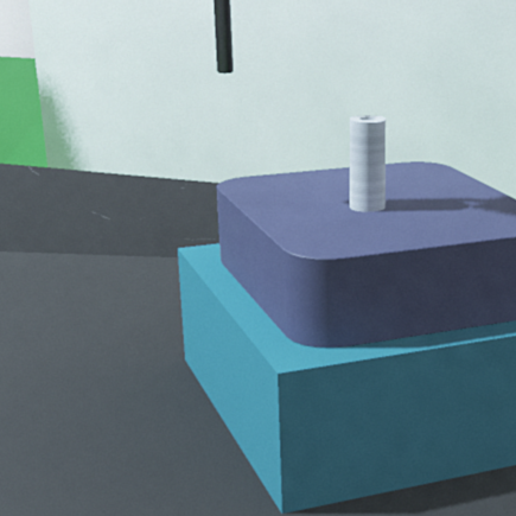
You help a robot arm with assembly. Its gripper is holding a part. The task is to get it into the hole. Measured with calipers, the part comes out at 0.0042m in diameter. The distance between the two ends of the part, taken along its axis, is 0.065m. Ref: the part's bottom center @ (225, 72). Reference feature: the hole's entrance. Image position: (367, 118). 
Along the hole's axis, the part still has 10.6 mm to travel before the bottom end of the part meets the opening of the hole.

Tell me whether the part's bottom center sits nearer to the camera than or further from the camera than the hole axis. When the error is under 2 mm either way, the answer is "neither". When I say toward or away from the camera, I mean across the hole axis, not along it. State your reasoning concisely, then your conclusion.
Bottom at (225, 72), hole at (367, 118)
Gap along the axis ≈ 10.6 mm
Pushed straight in, it lands at (227, 116)
Its miss has a component of 3.4 px further from the camera
Scale that way ≈ 0.79 px/mm
Offset = 3.4 / 0.79 = 4.3 mm
=> Further
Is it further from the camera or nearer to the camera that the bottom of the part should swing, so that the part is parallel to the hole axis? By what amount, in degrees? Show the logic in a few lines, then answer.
If it were straight, the part would be seen about 81° from end-on
It's seen about 81° from end-on
Its back end leans 81 - 81 = 0°
=> 0°
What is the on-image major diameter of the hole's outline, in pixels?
18 px
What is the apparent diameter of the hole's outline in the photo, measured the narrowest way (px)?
3 px
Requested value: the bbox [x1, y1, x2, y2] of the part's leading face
[218, 71, 232, 73]
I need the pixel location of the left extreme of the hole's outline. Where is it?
(358, 118)
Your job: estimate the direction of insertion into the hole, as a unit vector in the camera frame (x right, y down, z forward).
[-0.01, 0.92, 0.38]
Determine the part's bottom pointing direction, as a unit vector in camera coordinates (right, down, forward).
[-0.01, 0.92, 0.38]
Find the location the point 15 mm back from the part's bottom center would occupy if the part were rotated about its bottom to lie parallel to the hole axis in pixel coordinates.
(222, 8)
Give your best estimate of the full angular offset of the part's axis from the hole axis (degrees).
0°
